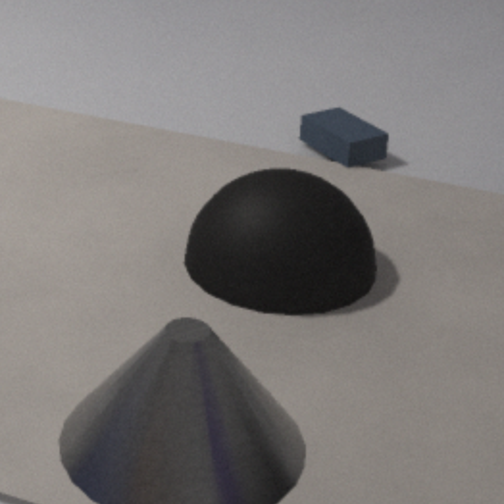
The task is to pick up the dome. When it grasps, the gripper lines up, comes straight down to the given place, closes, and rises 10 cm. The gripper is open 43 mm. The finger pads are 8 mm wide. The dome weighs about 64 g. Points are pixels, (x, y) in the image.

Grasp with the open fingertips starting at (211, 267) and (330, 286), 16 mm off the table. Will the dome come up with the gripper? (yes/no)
no
